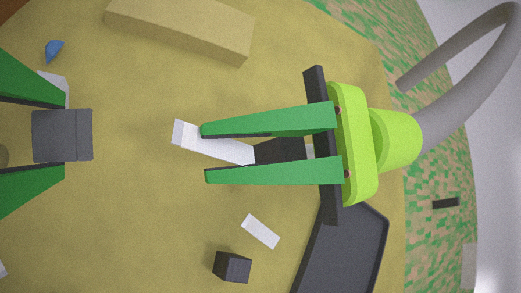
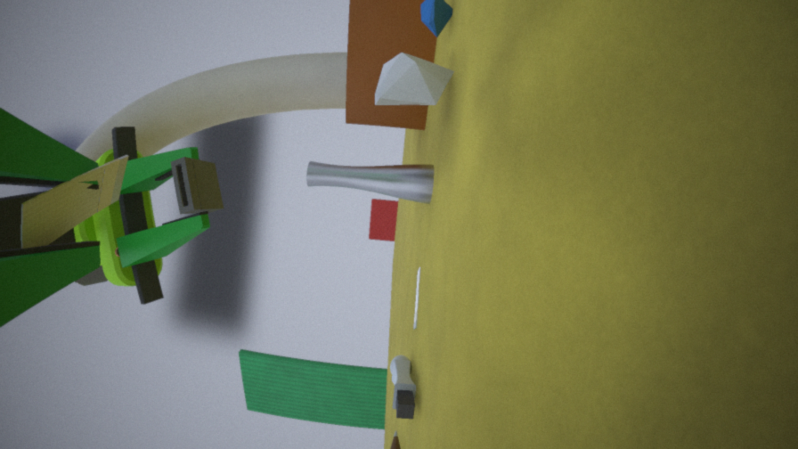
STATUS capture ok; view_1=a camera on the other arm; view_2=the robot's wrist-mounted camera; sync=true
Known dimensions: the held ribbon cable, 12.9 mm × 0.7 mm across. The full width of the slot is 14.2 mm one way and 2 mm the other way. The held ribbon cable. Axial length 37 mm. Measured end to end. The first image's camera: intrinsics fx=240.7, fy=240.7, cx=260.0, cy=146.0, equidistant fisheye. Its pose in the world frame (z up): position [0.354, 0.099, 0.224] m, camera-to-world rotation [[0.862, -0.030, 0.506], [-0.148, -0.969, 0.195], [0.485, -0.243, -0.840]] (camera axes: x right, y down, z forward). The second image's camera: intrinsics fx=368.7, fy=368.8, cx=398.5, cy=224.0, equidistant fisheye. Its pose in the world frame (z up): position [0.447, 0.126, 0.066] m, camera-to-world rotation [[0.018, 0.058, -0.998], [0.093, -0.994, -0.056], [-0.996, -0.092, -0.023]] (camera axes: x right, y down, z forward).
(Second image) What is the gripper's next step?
Tilt the held ribbon cable's rear end 18° toward the top of the picture and 7° further from the camera, pivoting on its tip. Turn it 42° anticlockwise, as seen from its rear end. Shift the held ribbon cable 0.9 mm toward the bottom of the picture. Then guide it straight in.
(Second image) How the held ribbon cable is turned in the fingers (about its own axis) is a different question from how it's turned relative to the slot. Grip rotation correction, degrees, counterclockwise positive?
+29°
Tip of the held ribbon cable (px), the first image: (172, 130)
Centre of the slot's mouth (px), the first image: (91, 134)
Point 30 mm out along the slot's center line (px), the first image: (169, 132)
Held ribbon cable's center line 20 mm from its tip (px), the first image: (218, 146)
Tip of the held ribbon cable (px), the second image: (122, 177)
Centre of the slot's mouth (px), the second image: (181, 185)
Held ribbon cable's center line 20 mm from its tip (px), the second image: (75, 202)
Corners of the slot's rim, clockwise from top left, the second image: (176, 165), (180, 164), (188, 205), (183, 206)
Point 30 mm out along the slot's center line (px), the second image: (125, 181)
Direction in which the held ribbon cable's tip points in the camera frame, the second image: [-0.09, -0.37, 0.92]
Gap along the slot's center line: 31.5 mm
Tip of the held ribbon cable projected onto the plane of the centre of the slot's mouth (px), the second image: (182, 182)
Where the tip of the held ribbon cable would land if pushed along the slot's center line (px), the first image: (91, 132)
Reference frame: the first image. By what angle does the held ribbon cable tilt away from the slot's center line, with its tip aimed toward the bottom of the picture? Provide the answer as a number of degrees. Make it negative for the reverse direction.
-19
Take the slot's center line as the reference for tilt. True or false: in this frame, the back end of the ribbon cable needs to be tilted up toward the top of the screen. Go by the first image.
True
